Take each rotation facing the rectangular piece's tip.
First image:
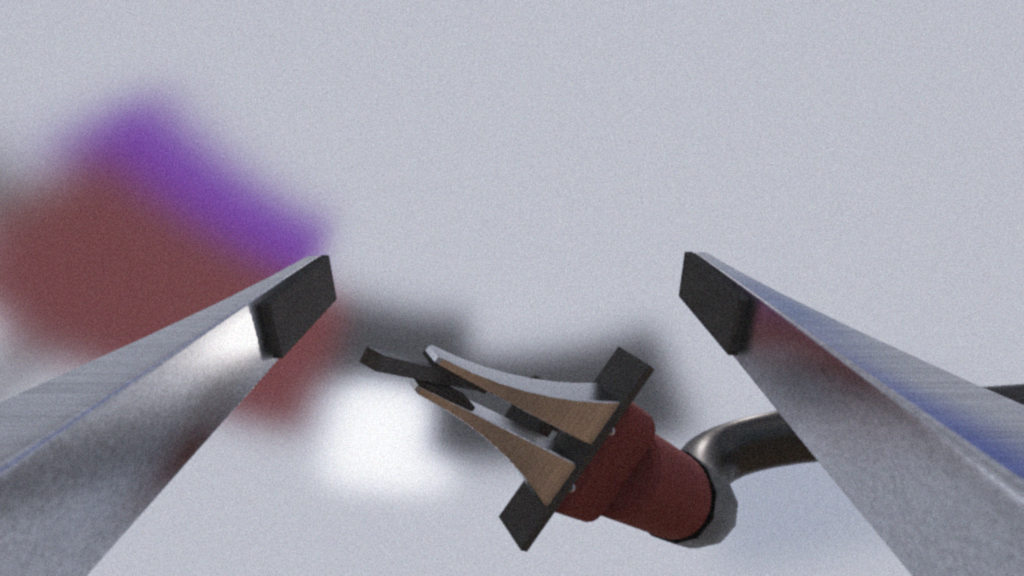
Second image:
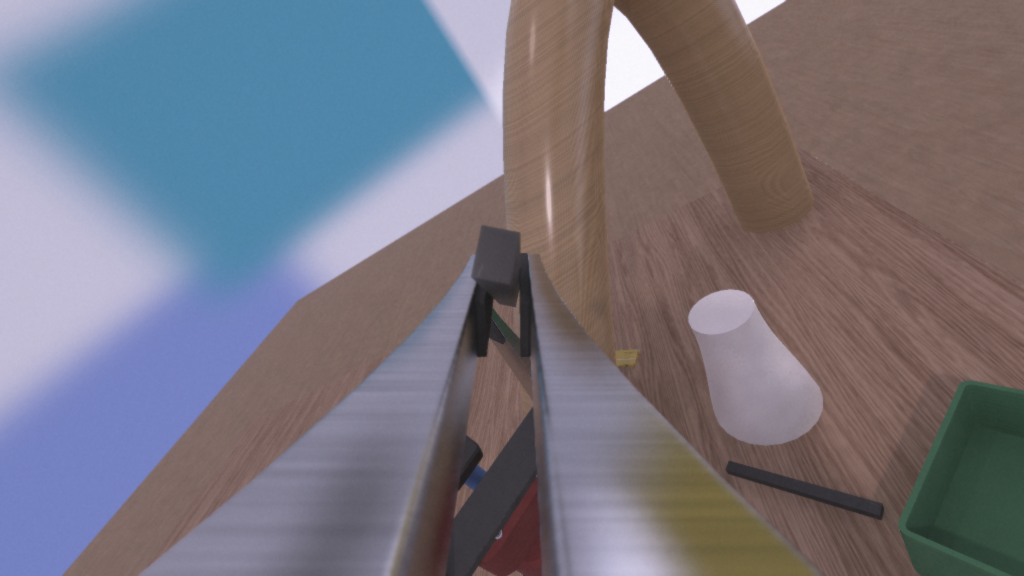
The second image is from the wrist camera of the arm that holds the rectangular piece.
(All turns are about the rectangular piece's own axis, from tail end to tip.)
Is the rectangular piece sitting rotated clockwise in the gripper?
no

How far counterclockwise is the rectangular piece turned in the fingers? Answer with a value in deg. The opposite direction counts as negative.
11.7
